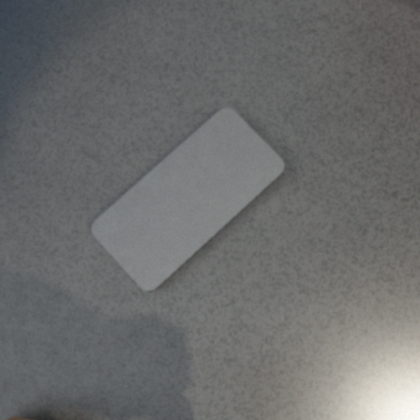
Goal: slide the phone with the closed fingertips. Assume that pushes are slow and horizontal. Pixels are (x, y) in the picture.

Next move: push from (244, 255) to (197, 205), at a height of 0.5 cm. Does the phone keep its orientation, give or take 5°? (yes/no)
yes
